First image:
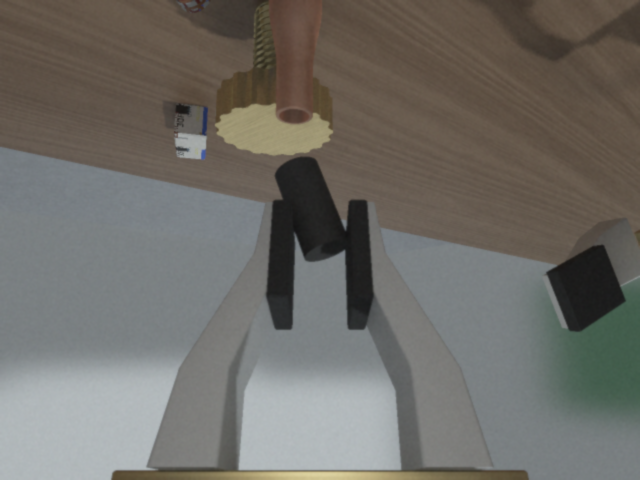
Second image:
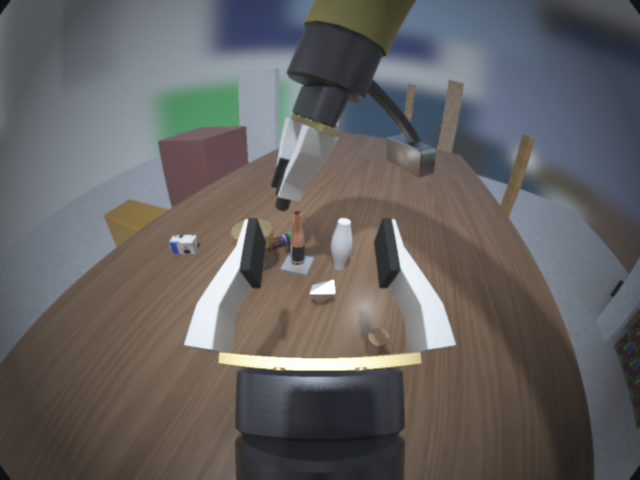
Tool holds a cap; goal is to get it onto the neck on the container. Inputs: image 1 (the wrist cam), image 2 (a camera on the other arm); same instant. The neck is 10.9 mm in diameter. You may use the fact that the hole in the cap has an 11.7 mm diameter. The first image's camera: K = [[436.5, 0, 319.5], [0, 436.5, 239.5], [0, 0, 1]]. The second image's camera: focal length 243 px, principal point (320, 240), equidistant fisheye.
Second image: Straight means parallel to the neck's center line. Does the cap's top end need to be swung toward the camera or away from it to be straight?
The top end needs to be swung away from the camera.
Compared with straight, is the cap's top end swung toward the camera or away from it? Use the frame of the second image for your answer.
The top end is swung toward the camera.
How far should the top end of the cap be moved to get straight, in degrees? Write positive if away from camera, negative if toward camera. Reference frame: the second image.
+17°
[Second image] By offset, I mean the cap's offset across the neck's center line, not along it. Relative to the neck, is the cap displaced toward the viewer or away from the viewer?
Toward the viewer
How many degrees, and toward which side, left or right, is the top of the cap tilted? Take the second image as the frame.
14 degrees, right
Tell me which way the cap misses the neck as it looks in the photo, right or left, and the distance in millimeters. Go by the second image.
Left, 16.0 millimeters
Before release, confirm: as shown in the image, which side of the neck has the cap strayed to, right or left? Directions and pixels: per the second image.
Left
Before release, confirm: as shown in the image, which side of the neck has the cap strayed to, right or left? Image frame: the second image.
Left
